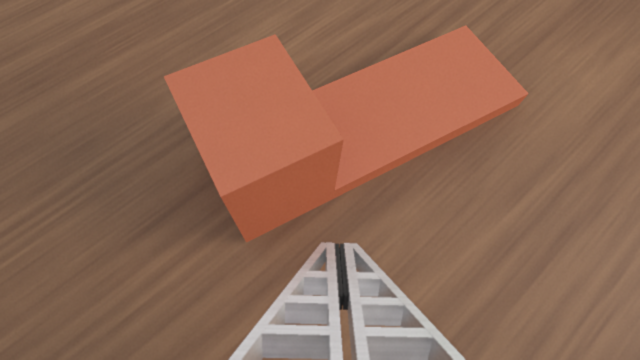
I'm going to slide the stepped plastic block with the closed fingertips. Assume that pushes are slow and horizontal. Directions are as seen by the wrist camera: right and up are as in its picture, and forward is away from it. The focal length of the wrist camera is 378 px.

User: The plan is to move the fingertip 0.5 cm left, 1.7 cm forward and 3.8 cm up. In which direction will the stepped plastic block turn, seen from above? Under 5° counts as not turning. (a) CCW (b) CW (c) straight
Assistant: c

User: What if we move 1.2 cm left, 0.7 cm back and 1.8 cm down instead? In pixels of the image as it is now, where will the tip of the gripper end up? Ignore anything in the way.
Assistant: (303, 309)

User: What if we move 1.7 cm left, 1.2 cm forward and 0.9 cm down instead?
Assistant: (290, 268)
